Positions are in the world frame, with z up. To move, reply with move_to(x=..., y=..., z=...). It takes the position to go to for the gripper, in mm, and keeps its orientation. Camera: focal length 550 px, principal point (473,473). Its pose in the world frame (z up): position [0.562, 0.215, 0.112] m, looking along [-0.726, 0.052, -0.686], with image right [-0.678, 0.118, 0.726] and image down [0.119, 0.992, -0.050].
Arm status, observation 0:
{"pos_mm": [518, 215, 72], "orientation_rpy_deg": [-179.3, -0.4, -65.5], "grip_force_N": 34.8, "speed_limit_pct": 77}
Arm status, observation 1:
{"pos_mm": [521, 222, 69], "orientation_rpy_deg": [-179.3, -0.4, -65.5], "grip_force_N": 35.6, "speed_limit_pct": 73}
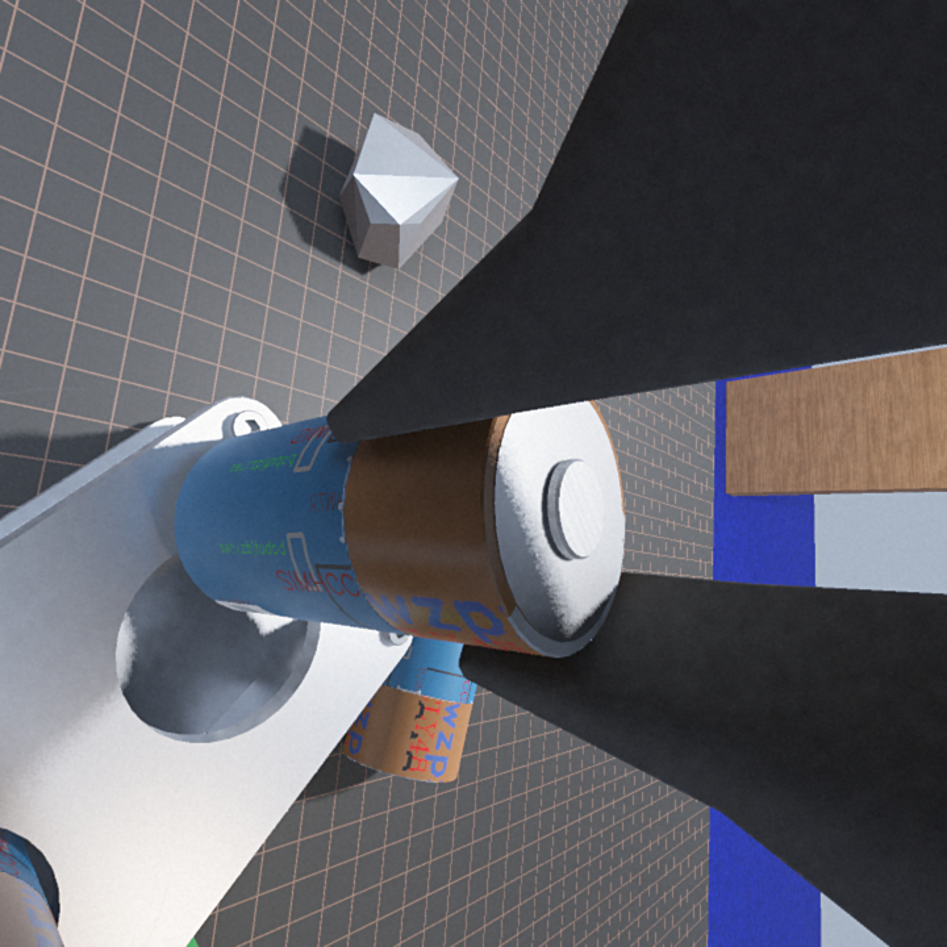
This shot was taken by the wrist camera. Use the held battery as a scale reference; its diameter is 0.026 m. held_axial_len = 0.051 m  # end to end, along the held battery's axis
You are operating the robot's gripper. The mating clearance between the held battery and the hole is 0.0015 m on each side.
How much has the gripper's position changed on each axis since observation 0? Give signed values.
[3, 7, -3]
